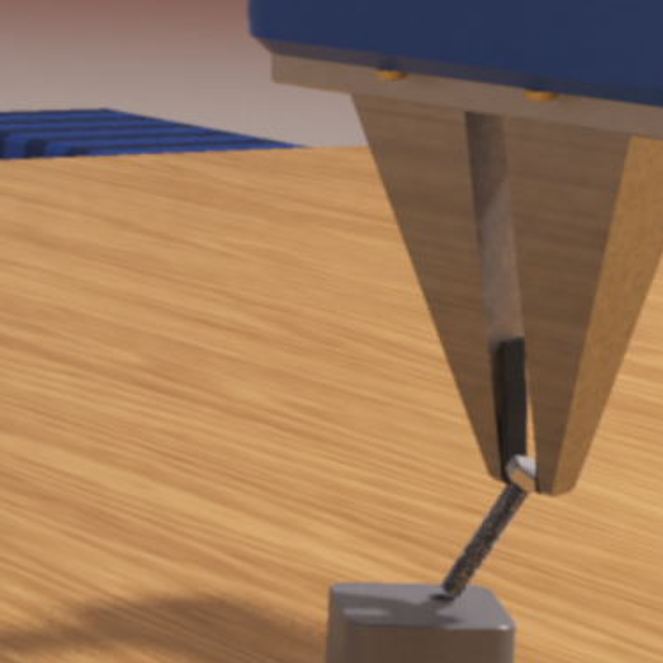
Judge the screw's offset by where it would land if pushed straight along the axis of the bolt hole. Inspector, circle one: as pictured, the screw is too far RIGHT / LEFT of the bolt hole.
Right

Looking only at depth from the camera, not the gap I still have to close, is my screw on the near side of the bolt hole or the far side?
It's on the near side.

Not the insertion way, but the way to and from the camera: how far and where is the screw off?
3 mm too close to the camera

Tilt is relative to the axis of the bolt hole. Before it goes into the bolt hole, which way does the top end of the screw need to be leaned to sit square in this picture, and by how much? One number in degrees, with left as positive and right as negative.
28°

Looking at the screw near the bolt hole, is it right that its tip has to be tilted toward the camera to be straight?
Yes

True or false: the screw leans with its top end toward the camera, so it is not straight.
True
